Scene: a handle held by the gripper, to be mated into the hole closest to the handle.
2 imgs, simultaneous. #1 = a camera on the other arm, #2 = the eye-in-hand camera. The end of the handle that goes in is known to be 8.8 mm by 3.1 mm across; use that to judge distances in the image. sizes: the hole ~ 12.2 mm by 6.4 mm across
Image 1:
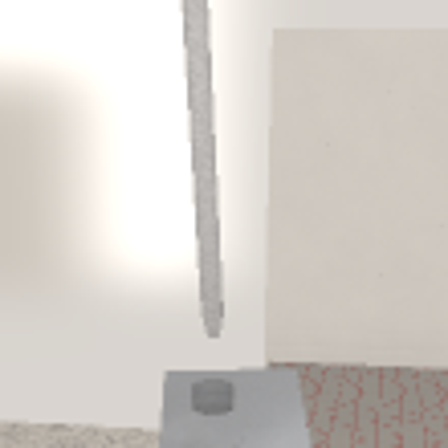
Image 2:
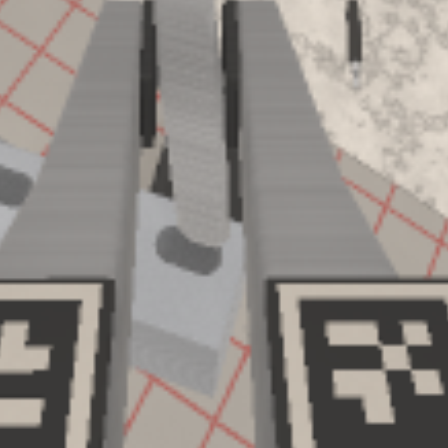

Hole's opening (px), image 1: (213, 396)
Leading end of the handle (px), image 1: (213, 330)
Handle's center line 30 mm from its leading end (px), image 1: (201, 110)
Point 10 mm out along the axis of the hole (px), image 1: (212, 332)
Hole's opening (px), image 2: (188, 250)
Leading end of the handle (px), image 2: (204, 238)
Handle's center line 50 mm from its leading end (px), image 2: (191, 85)
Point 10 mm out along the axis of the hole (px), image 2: (188, 230)
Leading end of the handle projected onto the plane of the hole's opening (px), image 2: (203, 256)
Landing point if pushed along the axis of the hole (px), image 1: (214, 387)
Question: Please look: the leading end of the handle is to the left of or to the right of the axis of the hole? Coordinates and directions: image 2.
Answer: Right
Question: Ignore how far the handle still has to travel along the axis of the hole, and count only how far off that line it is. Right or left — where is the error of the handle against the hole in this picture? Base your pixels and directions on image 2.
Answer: Right
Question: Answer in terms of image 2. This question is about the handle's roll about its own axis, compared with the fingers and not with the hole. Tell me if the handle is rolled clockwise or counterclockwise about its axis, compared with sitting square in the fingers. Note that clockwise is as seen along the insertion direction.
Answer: Clockwise
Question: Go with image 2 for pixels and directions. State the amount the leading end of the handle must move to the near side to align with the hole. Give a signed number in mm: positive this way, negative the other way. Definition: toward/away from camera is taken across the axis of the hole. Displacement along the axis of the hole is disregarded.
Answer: -1.1
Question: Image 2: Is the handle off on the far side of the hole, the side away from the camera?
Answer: No
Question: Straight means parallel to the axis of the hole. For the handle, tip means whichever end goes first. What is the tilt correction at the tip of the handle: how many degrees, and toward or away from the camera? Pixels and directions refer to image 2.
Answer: 3° away from the camera
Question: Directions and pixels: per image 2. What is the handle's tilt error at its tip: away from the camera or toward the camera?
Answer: The tip is off by 3° toward the camera.
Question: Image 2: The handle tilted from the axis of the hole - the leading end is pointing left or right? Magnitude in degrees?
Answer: Right, 3°
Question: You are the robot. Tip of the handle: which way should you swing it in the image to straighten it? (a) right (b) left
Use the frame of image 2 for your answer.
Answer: b
